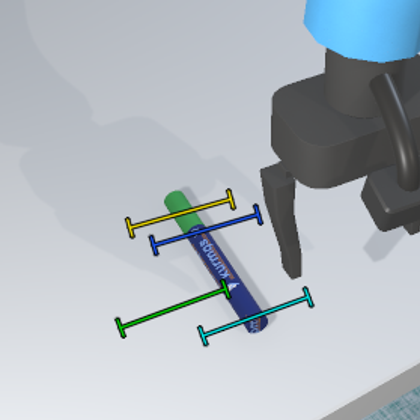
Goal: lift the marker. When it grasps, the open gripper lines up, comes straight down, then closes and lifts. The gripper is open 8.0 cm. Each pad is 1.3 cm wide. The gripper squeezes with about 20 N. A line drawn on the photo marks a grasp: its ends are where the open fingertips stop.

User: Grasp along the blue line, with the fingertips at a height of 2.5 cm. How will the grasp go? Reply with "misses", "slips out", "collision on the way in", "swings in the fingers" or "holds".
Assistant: misses
